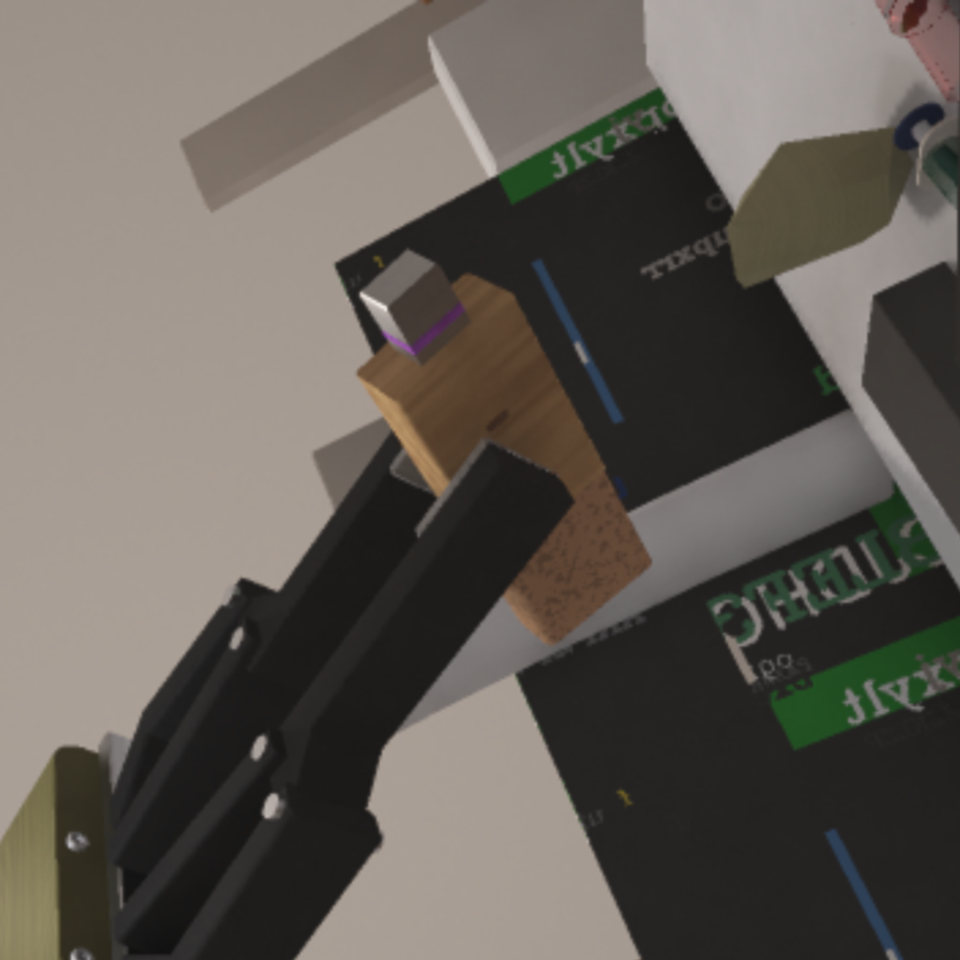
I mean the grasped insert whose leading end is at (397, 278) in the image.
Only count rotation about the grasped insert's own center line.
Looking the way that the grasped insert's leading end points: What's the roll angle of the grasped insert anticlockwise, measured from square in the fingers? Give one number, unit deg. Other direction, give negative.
-15
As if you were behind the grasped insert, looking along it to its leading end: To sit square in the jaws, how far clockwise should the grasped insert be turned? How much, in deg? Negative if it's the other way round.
-15
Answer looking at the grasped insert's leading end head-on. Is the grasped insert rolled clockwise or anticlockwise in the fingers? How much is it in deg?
Anticlockwise, 15°
